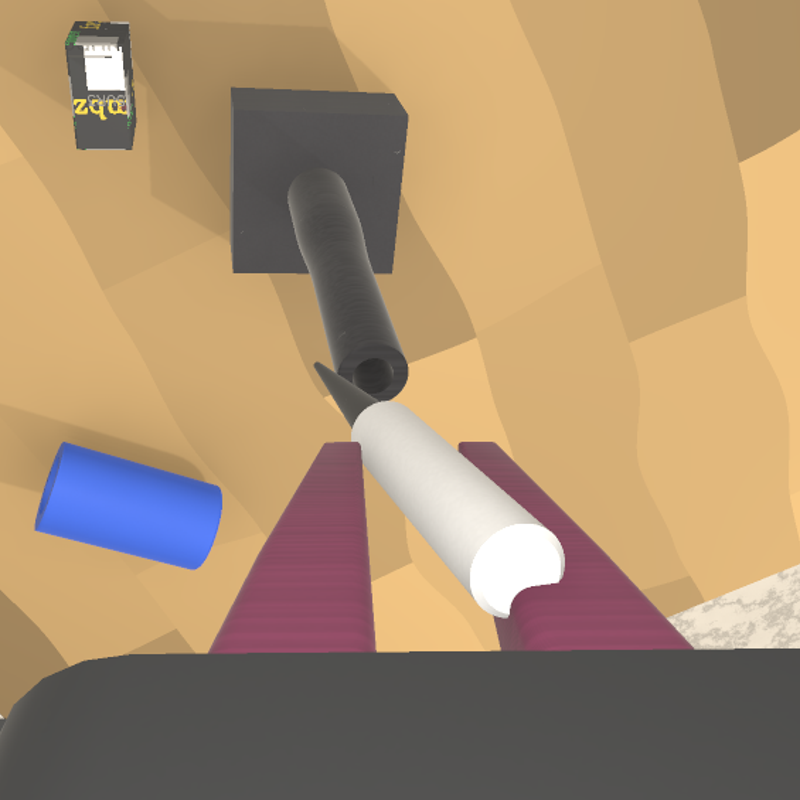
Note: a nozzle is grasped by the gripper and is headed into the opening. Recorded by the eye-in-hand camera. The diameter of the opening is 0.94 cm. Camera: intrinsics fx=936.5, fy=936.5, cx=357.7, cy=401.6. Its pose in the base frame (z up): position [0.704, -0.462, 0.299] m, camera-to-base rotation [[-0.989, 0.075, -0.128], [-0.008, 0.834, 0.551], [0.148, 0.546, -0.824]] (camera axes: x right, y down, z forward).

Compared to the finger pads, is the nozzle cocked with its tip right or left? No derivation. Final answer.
left
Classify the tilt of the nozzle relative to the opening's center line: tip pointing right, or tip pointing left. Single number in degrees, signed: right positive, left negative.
-11
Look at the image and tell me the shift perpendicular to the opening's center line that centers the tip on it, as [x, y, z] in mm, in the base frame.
[-12.5, 4.1, 0.0]
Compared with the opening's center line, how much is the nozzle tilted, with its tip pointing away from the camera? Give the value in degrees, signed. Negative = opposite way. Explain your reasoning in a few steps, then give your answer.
Tip at (317, 365)
50 mm back along its center line: (383, 433)
If it were straight, that would be at (349, 512)
The difference has a component of 58.5 px closer to the camera
At about 4.55 px/mm, that's 58.5 / 4.55 = 12.9 mm
Its tail end leans asin(12.9 / 50) = 15° that way, so its tip points farther from the camera
Answer: +15
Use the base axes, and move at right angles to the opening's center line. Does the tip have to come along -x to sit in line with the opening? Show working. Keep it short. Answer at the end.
Move right ≈ 11.3 mm, along [-0.98, -0.22, 0.00]
Move farther from the camera ≈ 6.8 mm, along [-0.22, 0.98, 0.00]
x: 11.3 × -0.98 + 6.8 × -0.22 = -12.6 mm
Answer: yes
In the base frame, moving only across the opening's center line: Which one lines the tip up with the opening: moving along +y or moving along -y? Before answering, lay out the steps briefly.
Move right ≈ 11.3 mm, along [-0.98, -0.22, 0.00]
Move farther from the camera ≈ 6.8 mm, along [-0.22, 0.98, 0.00]
y: 11.3 × -0.22 + 6.8 × 0.98 = 4.2 mm
Answer: +y
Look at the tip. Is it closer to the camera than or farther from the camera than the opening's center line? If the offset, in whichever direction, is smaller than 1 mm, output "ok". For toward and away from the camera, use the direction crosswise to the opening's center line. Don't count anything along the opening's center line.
closer
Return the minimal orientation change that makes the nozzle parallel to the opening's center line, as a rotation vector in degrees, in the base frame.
[-17, 7, 0]
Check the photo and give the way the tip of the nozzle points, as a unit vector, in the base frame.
[0.12, 0.29, -0.95]
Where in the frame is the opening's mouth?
(373, 376)
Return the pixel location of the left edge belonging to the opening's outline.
(353, 381)
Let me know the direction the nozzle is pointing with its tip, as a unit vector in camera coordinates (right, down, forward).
[-0.26, -0.27, 0.93]
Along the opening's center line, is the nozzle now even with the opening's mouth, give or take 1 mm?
yes
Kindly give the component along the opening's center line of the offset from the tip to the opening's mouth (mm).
0.4
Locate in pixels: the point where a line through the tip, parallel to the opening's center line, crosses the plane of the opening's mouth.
(317, 364)
